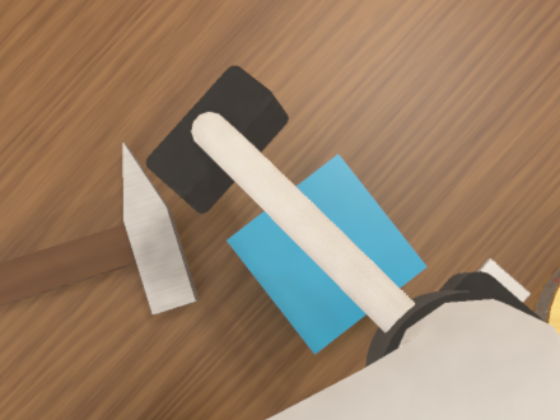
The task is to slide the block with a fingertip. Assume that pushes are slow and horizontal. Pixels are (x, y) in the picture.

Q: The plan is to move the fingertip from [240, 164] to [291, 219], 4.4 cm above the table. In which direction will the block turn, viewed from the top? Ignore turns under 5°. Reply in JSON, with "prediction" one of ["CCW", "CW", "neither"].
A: {"prediction": "neither"}
